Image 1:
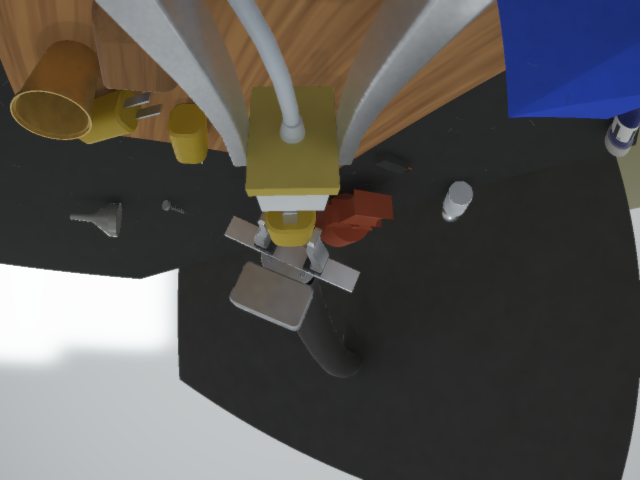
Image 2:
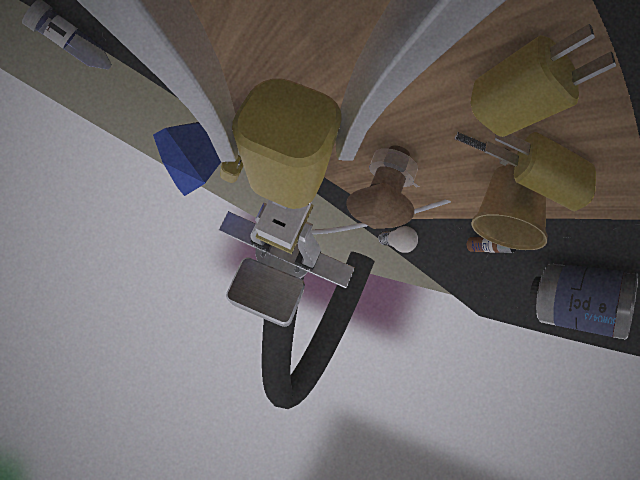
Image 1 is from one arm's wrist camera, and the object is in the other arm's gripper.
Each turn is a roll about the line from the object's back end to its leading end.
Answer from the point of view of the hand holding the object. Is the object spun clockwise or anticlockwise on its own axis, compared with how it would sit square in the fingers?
Clockwise
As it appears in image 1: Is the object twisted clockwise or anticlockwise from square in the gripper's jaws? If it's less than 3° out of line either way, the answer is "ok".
Anticlockwise
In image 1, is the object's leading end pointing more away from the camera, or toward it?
Toward
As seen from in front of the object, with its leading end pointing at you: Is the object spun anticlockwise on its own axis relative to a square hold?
Yes
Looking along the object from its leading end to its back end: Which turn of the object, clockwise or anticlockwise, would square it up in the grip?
Clockwise
